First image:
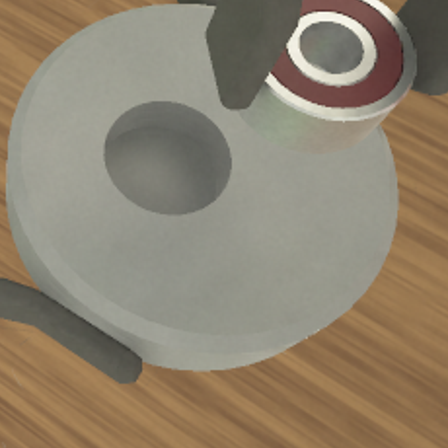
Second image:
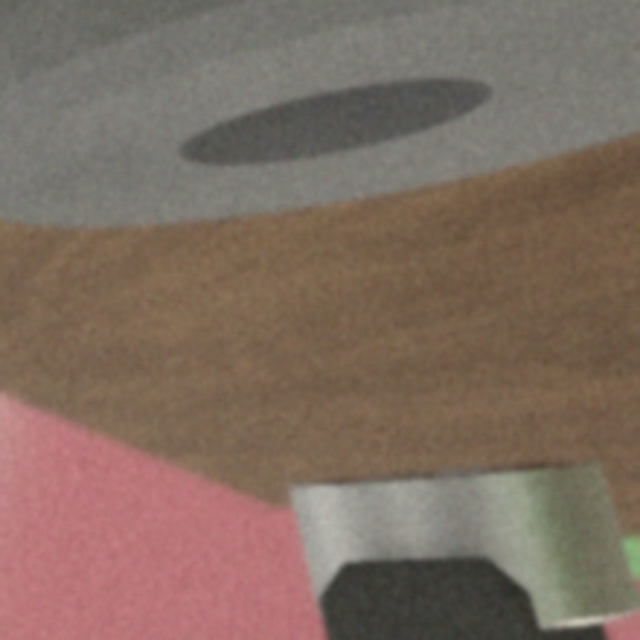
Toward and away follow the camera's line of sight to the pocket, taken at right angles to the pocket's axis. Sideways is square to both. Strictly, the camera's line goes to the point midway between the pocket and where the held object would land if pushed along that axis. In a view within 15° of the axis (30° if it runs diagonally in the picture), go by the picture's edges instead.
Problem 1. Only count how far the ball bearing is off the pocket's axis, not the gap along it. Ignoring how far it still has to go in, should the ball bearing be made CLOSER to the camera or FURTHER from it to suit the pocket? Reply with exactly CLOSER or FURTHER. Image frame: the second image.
CLOSER
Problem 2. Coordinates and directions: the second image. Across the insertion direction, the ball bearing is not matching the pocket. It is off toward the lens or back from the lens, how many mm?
Back from the lens, 12 mm.
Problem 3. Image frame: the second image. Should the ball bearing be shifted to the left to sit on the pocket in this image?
Yes
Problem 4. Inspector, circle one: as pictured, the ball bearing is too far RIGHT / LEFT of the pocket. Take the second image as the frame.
Right
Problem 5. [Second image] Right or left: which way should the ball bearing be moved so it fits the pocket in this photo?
left
